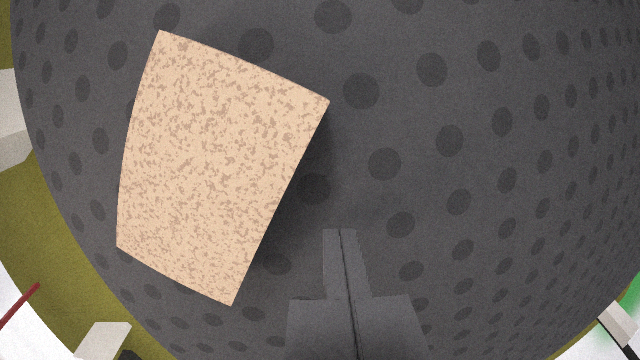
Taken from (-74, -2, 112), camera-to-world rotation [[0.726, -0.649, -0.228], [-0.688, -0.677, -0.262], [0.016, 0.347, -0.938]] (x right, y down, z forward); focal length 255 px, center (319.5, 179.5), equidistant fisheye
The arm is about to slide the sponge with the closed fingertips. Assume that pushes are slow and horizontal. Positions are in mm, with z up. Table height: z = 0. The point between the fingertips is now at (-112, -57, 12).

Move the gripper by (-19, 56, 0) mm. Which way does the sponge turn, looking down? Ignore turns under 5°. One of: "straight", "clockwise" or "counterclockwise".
straight

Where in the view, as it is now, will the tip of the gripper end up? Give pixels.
(220, 183)

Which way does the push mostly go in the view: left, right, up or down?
left

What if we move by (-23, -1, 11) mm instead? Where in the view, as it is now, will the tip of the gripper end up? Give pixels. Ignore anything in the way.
(304, 280)
